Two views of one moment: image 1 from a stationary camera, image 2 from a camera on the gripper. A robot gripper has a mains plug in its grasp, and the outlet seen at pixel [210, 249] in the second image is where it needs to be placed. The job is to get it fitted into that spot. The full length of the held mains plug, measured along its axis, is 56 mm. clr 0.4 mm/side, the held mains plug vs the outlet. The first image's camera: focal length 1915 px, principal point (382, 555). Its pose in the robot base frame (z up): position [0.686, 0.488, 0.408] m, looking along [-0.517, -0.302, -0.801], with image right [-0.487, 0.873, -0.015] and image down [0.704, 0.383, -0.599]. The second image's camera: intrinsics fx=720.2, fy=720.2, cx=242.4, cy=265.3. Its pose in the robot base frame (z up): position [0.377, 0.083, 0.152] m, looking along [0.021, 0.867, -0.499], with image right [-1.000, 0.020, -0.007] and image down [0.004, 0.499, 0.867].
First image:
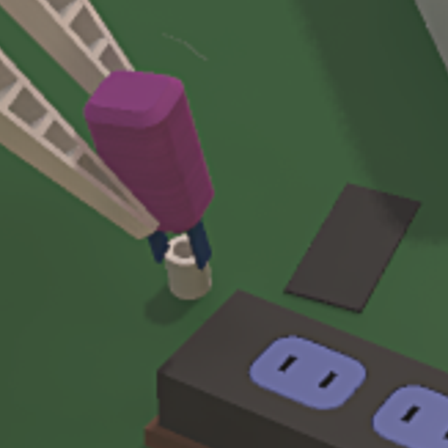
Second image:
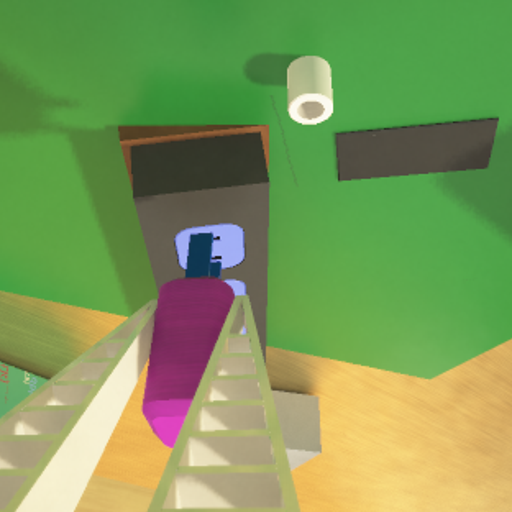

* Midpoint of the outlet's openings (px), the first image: (307, 371)
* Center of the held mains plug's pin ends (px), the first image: (184, 259)
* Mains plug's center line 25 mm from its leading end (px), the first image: (161, 187)
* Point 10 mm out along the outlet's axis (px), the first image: (308, 343)
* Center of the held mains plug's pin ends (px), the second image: (206, 248)
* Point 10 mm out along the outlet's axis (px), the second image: (213, 274)
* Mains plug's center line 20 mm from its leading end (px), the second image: (200, 306)
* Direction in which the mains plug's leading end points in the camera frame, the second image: [0.05, -0.79, 0.61]
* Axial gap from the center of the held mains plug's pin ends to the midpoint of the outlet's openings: 22.9 mm
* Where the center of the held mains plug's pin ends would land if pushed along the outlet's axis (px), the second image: (198, 183)
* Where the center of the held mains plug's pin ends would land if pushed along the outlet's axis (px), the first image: (186, 325)
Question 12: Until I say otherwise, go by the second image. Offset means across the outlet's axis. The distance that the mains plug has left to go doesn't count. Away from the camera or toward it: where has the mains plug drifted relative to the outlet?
Toward it
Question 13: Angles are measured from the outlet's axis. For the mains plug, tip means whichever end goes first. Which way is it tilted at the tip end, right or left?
right
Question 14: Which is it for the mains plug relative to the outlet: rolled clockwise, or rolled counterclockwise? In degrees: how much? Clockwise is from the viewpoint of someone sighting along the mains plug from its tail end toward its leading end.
7 degrees counterclockwise
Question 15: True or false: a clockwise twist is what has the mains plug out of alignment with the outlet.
False
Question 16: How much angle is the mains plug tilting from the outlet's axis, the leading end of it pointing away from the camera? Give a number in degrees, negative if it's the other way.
8
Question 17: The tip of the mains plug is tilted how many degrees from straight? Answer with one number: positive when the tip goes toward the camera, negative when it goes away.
-8°
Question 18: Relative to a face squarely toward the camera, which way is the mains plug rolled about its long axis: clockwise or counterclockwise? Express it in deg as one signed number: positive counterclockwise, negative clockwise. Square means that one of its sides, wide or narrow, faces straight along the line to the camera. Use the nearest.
15
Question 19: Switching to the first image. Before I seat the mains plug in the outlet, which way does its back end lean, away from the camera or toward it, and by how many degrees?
Toward the camera, by 4 degrees.
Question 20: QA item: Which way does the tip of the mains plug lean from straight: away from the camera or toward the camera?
The tip leans 4° away from the camera.
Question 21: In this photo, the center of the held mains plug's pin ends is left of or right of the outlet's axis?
Left
